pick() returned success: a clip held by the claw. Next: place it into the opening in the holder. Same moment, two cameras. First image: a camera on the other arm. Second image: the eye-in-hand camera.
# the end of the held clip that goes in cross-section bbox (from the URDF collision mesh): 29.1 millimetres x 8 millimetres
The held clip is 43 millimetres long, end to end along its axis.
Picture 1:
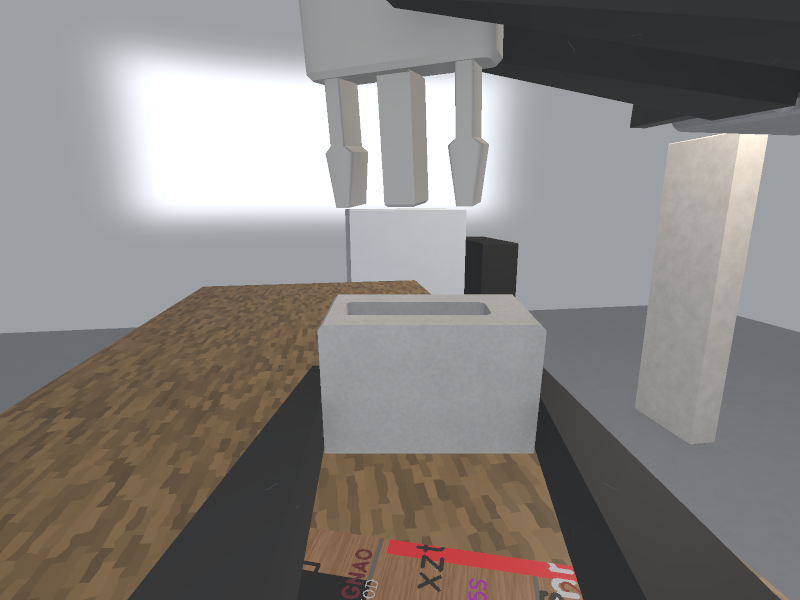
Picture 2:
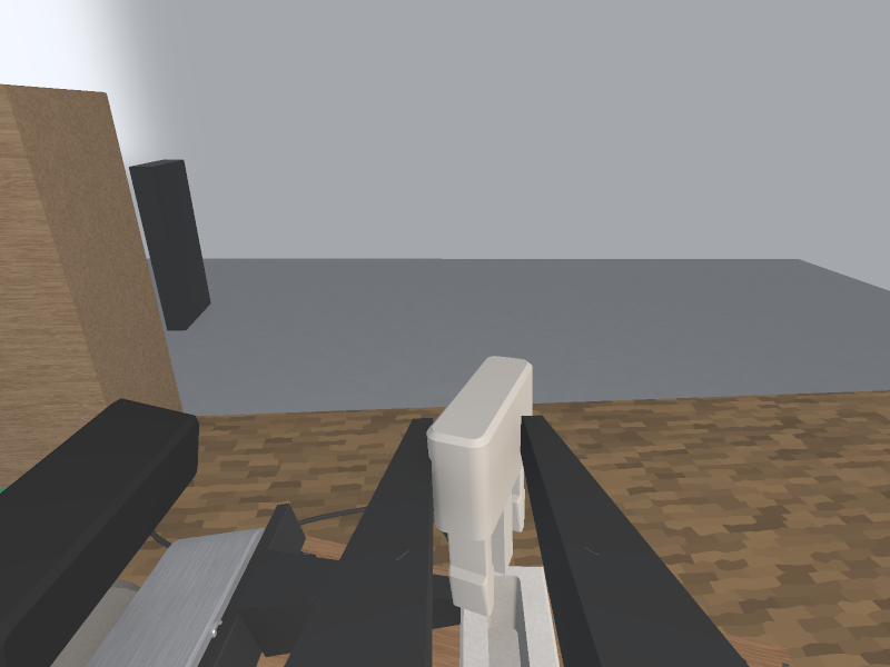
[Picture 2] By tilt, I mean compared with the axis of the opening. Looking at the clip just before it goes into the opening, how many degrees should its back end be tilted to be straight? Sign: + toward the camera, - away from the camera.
+3°
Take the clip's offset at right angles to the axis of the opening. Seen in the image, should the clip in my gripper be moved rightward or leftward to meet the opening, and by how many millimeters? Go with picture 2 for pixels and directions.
Rightward, 3.8 mm
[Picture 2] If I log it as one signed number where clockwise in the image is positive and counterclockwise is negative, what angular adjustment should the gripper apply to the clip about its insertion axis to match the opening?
-21°
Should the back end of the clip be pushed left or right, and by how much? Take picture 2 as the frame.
Right, 2°
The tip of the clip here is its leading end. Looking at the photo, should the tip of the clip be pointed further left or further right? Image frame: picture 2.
It should be pointed further left.
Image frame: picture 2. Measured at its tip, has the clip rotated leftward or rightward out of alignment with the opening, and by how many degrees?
Rightward, 2°
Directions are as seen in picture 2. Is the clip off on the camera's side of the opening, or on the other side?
the other side
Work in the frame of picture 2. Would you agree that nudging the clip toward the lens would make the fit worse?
No
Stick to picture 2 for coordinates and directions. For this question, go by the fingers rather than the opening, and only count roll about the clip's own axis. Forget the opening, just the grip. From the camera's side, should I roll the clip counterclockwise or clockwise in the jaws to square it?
counterclockwise
